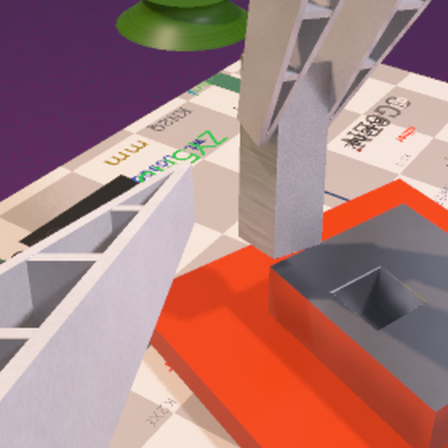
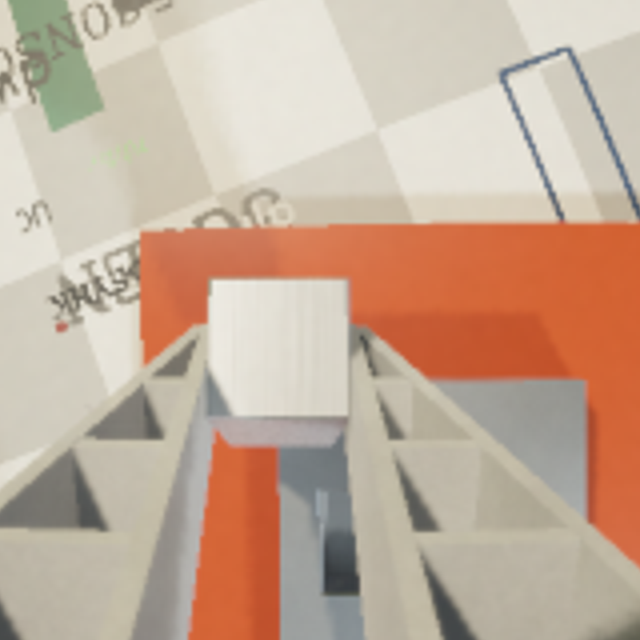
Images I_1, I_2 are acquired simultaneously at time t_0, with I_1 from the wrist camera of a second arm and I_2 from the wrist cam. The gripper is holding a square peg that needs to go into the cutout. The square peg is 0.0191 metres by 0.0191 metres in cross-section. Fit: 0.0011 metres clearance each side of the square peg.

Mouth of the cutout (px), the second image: (373, 544)

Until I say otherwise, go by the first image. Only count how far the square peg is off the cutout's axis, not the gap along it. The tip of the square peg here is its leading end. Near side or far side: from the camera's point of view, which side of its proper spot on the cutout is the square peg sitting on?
Far side
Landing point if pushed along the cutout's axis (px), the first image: (278, 267)

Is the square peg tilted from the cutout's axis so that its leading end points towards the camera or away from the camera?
Towards

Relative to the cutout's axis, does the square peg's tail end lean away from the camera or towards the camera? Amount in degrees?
11.8° away
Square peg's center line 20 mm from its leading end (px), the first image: (281, 183)
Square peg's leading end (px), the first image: (279, 240)
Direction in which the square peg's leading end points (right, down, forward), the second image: [0.00, 0.17, 0.99]
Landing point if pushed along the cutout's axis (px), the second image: (288, 394)
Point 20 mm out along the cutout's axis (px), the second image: (367, 564)
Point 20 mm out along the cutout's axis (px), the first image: (384, 247)
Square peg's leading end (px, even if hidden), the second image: (281, 396)

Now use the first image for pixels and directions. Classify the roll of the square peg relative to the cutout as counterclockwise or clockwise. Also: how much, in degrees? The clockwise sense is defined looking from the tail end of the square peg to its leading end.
0.0°
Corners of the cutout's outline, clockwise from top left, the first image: (332, 292), (380, 266), (426, 301), (377, 330)
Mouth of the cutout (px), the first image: (379, 297)

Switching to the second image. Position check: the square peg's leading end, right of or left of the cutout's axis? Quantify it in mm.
17.2 mm left
